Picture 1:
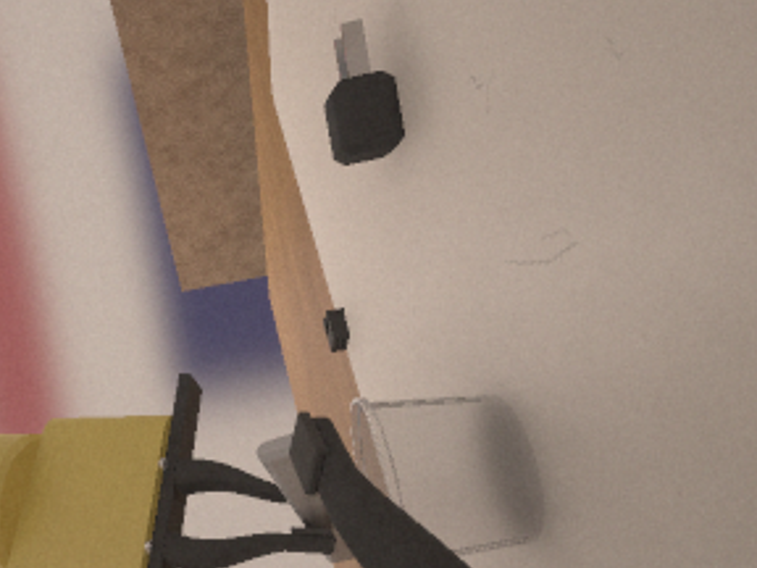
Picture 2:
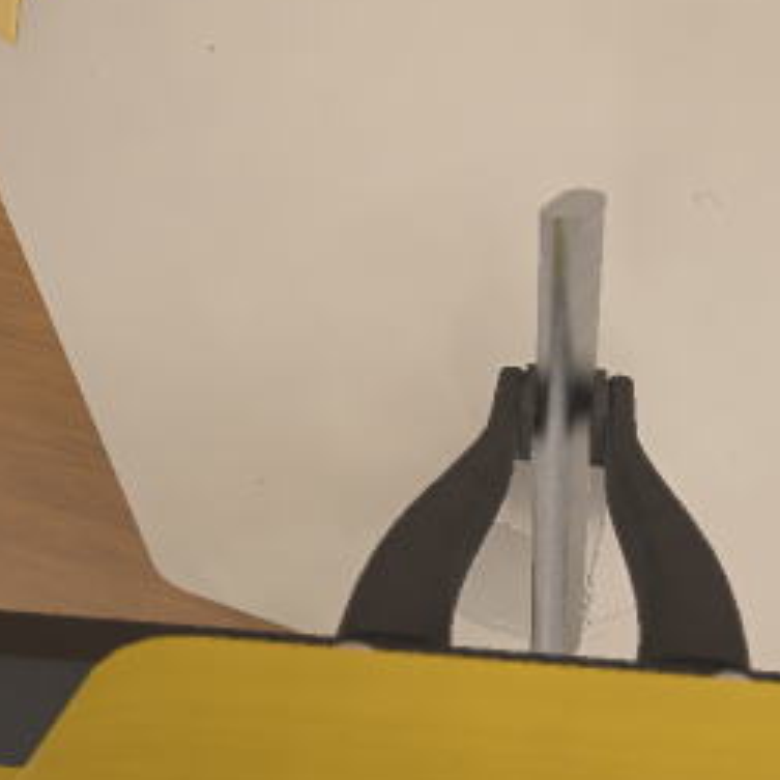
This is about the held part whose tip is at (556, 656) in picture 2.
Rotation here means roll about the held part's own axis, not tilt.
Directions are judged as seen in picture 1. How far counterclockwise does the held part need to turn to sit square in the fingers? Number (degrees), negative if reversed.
-18.4

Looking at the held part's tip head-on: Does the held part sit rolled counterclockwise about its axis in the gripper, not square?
yes

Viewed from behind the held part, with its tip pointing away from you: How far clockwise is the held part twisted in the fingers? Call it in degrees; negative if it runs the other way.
+18.4
